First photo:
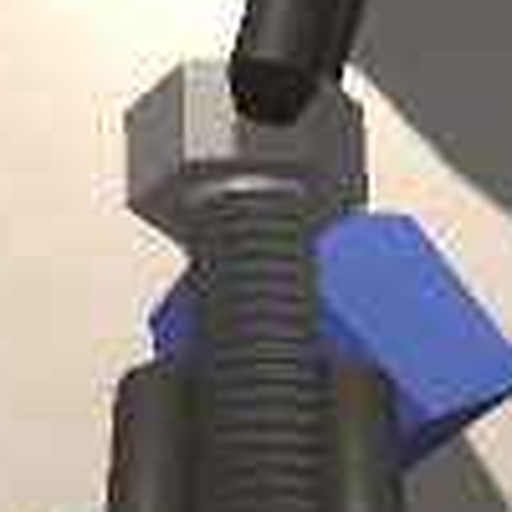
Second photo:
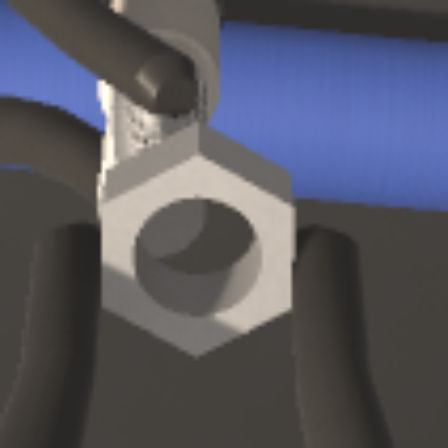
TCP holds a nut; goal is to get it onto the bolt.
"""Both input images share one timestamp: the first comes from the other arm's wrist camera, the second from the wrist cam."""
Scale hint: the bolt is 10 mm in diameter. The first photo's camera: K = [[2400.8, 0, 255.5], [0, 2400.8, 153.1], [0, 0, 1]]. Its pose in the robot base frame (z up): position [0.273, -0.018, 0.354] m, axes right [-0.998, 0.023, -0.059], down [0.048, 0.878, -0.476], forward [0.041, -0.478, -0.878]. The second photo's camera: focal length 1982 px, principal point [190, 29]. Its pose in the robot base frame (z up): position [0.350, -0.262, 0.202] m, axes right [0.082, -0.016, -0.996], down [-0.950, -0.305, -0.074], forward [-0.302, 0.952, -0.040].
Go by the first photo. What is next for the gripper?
Move the nut 4.2 mm to the near side. Then push it straight on.

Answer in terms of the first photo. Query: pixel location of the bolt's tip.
[251, 210]

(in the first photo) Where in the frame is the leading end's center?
[247, 208]

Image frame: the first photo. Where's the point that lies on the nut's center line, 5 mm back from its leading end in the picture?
[245, 149]

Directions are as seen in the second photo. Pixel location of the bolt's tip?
[150, 210]

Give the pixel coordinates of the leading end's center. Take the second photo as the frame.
[197, 218]

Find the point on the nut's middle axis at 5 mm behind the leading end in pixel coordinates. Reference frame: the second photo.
[197, 240]

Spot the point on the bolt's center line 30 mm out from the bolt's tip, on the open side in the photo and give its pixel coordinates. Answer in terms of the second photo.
[139, 366]

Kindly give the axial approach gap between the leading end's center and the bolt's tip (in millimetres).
2.2 mm

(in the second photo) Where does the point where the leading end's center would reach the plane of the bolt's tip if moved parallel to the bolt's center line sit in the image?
[198, 208]

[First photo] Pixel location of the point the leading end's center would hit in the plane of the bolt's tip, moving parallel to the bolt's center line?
[247, 234]
